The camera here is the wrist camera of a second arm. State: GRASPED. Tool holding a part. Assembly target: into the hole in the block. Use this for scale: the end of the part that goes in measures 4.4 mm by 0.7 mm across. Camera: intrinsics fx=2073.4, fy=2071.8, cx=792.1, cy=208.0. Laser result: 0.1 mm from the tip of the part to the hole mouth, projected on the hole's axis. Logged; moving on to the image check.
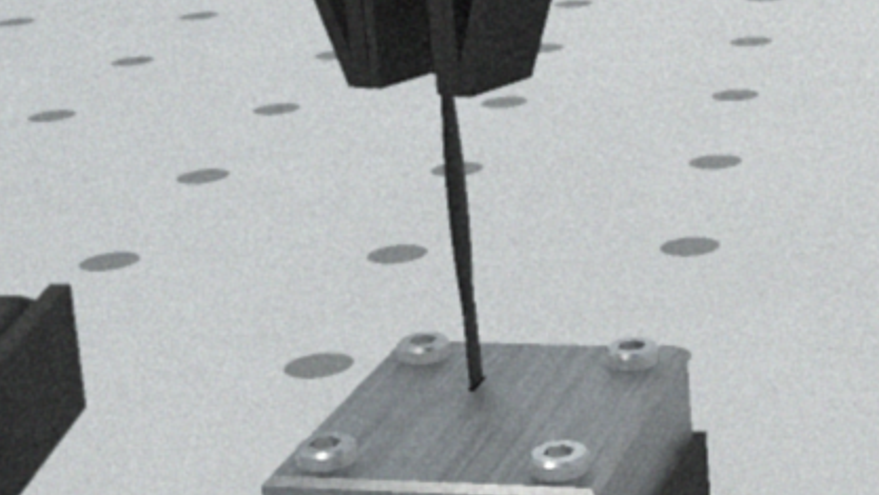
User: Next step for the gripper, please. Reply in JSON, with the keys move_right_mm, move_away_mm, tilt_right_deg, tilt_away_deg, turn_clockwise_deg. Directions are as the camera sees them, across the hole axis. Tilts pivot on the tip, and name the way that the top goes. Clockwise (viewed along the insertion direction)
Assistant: {"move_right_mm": 0.1, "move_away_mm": 0.0, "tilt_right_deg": 0, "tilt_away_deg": 0, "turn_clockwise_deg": 3}
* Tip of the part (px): [475, 382]
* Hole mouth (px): [476, 383]
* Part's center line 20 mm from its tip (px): [459, 224]
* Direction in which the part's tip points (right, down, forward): [0.04, 0.95, 0.30]
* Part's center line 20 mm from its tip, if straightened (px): [459, 224]
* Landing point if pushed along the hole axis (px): [475, 383]
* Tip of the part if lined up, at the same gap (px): [476, 382]
